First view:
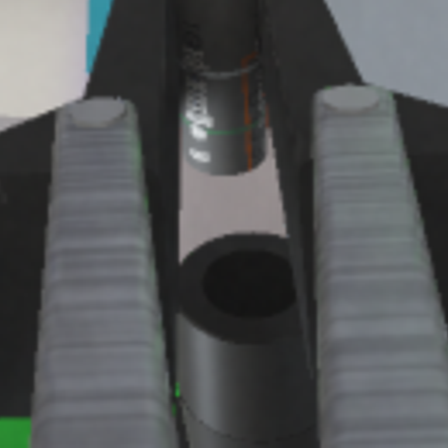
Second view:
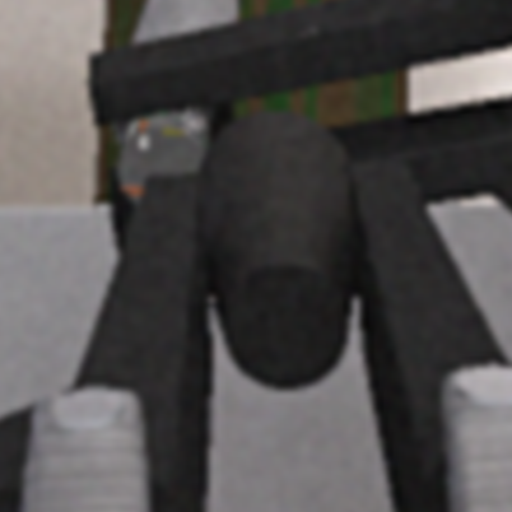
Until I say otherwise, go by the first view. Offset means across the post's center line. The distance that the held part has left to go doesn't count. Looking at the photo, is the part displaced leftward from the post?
No

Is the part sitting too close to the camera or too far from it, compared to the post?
Too close
